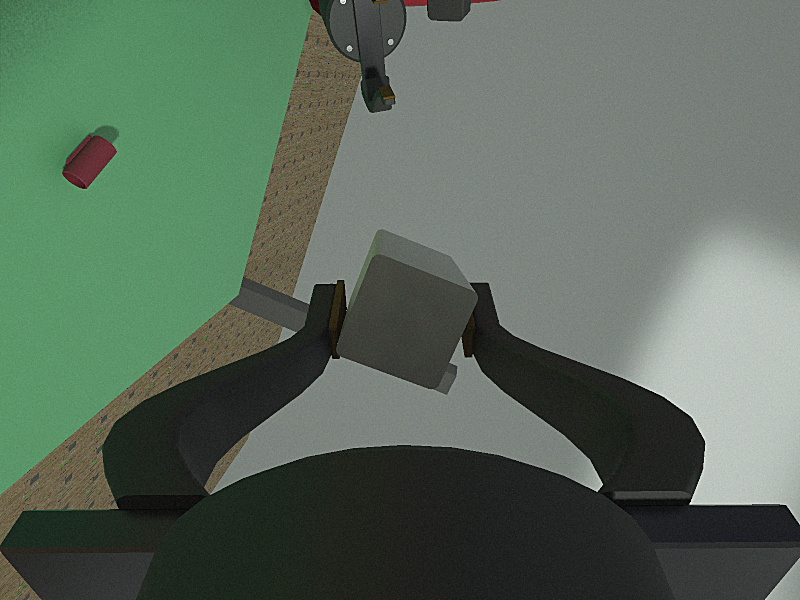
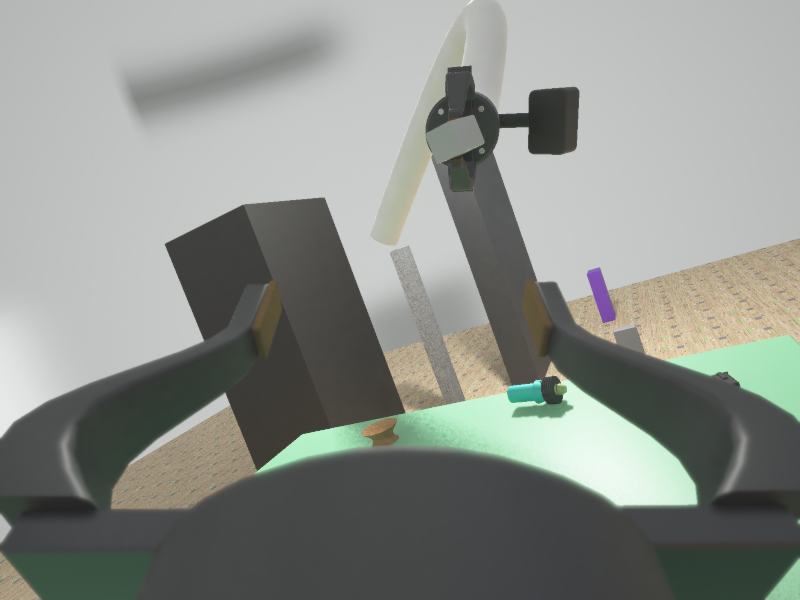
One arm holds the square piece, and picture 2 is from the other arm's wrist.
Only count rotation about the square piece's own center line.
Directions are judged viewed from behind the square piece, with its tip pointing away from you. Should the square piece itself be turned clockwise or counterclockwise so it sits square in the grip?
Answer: counterclockwise
